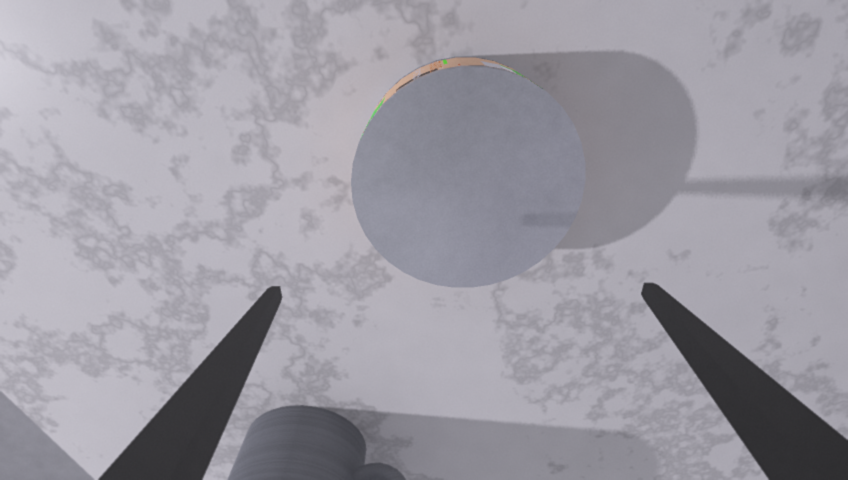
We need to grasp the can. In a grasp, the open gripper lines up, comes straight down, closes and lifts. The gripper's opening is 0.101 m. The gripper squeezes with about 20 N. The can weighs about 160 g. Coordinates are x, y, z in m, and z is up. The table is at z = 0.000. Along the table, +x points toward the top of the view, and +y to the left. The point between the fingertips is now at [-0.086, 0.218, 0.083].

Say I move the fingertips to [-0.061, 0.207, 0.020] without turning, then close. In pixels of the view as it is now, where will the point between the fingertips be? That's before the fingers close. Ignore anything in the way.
[481, 140]

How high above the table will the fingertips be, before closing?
0.020 m

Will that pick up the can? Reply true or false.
true

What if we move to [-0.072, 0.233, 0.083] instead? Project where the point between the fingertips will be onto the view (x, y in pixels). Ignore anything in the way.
[409, 249]
